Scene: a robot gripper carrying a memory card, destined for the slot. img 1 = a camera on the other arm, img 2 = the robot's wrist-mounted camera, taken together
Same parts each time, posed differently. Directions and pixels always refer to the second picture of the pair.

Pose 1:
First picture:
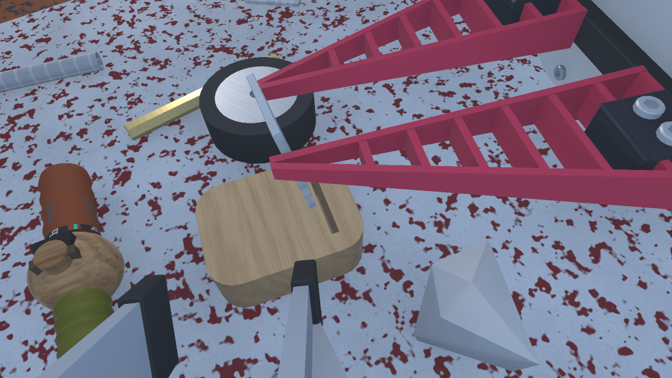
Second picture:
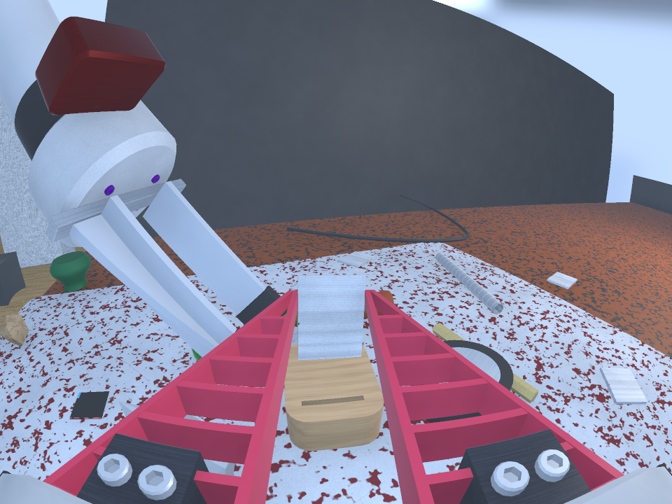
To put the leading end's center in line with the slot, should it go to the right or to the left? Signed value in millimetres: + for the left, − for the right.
-1

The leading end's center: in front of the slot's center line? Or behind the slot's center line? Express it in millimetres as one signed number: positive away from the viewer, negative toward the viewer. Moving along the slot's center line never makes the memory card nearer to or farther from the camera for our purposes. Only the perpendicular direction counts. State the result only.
6

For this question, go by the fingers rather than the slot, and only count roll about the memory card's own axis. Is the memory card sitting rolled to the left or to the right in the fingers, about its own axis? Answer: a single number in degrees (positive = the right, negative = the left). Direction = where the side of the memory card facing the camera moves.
10.0

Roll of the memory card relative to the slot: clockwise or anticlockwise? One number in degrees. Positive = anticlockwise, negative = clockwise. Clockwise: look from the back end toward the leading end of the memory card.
2.4

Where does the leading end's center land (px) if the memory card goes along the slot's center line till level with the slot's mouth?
(330, 390)

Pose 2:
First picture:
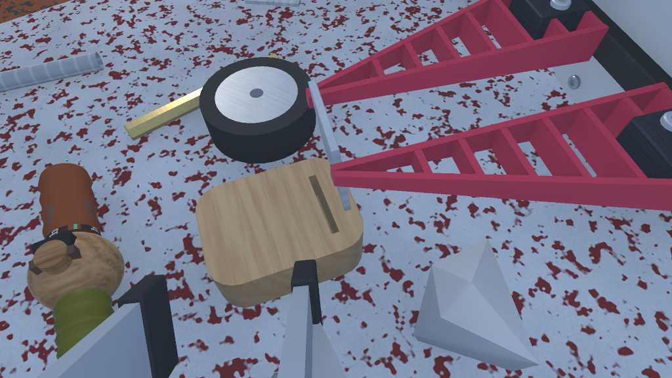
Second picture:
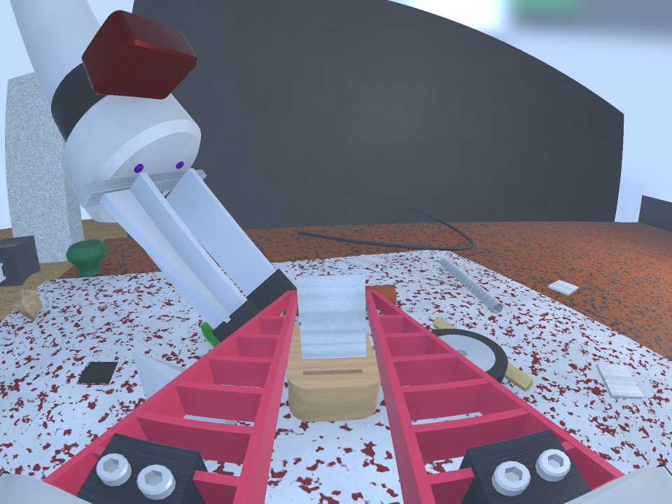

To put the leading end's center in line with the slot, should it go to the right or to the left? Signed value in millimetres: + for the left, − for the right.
0

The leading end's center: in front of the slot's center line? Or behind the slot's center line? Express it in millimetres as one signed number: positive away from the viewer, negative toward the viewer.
-5

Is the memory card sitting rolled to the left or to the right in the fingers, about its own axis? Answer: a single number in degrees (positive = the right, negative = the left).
0.0

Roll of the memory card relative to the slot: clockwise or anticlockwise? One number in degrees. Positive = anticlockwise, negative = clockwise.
-5.0

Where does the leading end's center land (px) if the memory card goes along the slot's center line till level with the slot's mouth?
(333, 380)

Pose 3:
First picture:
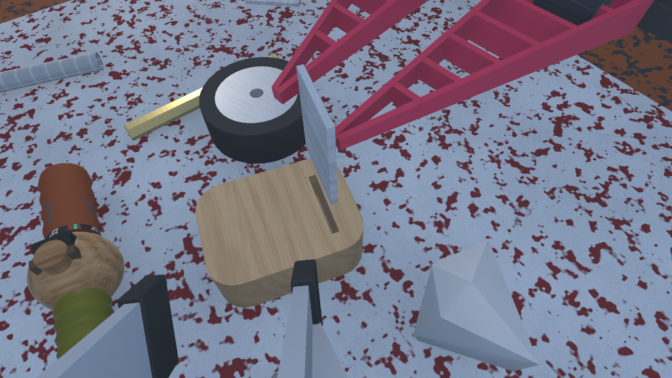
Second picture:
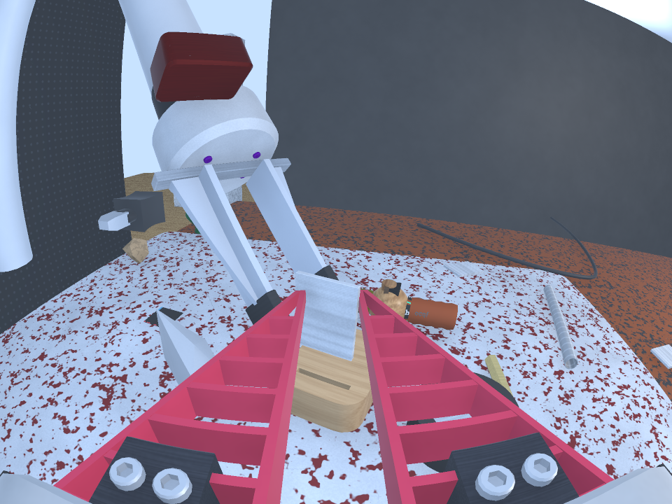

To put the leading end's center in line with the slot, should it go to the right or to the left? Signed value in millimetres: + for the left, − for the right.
0

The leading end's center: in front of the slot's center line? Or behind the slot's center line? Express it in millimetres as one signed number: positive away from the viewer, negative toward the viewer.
0

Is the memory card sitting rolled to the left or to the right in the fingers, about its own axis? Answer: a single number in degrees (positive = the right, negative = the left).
-24.9

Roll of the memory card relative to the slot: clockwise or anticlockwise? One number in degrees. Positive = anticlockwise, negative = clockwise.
0.0

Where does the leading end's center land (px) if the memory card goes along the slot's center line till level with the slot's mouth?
(322, 379)
